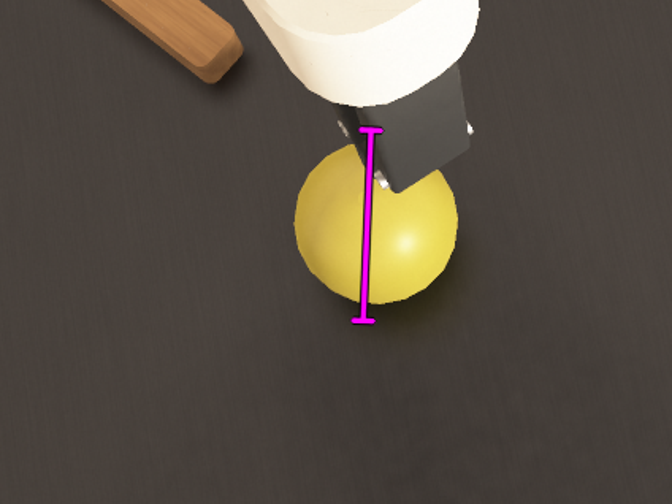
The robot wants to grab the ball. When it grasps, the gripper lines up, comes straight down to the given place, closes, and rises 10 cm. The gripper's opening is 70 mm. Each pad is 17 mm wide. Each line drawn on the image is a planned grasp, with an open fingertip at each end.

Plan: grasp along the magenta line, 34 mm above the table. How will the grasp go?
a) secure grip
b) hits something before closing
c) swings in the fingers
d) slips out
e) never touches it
a
